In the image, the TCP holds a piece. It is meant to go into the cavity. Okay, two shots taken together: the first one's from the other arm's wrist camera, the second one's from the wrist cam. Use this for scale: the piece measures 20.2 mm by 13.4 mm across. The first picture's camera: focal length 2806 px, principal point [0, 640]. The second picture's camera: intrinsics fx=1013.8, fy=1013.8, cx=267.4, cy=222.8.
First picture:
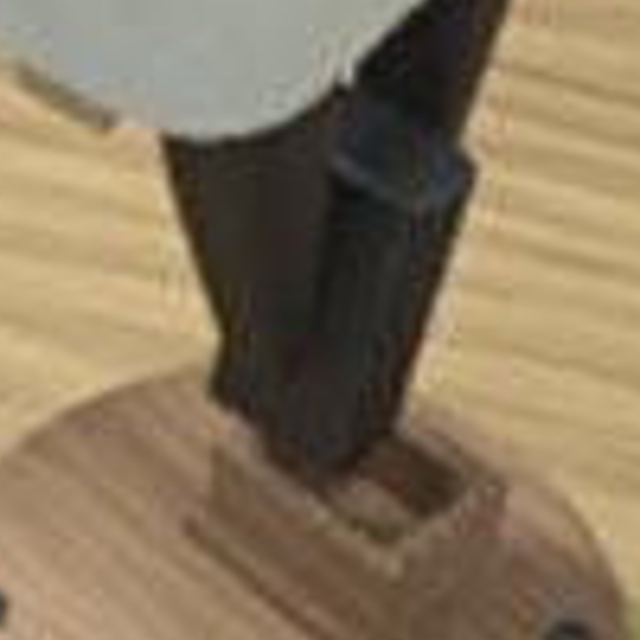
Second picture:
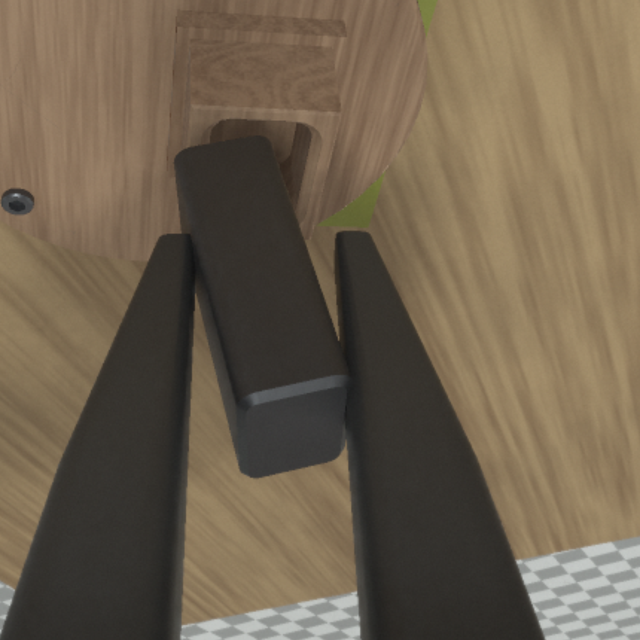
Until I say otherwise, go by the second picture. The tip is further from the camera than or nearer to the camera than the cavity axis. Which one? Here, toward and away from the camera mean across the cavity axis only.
Nearer

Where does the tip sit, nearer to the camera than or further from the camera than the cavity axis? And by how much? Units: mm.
6 mm nearer

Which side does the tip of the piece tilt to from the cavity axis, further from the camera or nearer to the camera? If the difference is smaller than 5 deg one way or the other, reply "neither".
neither

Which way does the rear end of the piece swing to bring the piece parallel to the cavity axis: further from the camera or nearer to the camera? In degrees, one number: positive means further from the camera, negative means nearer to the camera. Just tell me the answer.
-1

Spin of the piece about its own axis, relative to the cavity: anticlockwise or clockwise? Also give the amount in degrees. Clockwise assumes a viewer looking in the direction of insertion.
7 deg anticlockwise

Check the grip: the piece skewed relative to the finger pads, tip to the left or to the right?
Left
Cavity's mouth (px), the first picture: [361, 458]
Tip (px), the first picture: [299, 415]
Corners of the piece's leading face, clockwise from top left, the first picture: [207, 398], [264, 353], [390, 433], [334, 480]
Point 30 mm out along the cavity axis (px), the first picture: [390, 282]
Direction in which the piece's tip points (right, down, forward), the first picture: [-0.13, 0.68, 0.72]
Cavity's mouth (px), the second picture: [255, 179]
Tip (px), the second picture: [223, 186]
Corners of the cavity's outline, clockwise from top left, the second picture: [212, 124], [315, 129], [294, 227], [201, 224]
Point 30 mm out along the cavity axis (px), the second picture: [267, 346]
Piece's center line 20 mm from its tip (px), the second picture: [256, 300]
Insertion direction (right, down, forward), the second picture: [-0.06, -0.76, 0.65]
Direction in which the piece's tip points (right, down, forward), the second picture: [-0.24, -0.75, 0.62]
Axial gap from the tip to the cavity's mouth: 7 mm
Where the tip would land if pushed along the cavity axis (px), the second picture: [222, 150]
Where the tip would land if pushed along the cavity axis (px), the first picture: [293, 455]
